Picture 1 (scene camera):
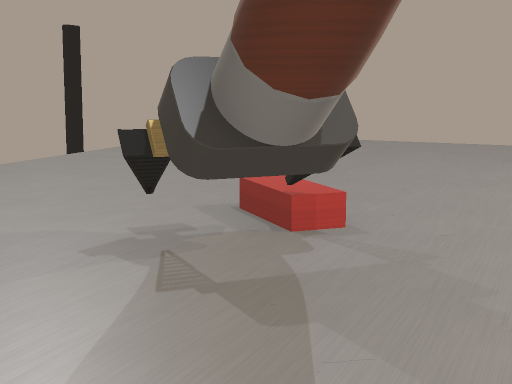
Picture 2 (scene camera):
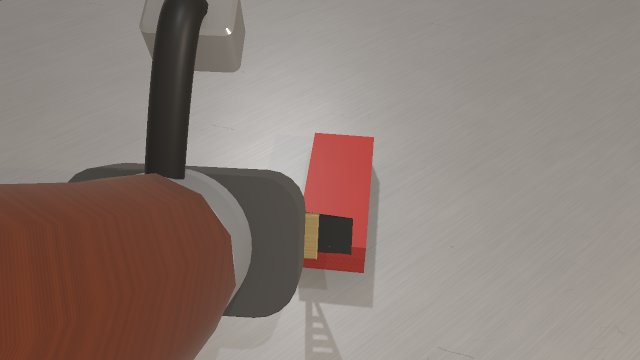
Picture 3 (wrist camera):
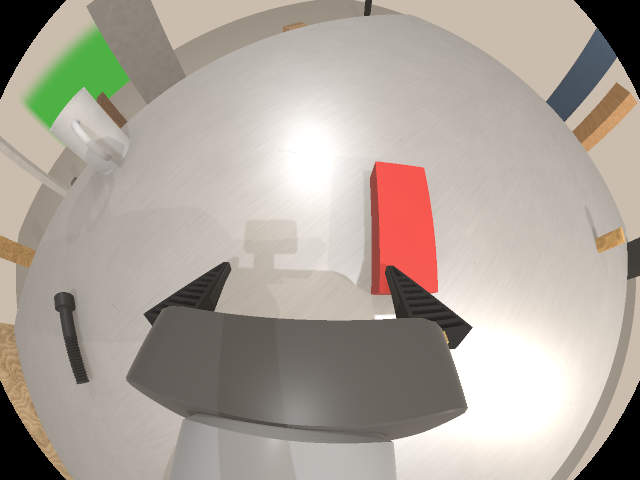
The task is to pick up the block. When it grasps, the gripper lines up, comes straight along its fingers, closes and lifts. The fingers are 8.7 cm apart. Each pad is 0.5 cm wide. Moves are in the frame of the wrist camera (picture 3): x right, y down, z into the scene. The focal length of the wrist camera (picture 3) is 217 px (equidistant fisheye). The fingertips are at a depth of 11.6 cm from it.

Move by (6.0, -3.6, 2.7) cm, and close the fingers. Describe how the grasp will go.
It's held firmly, and lifts cleanly.
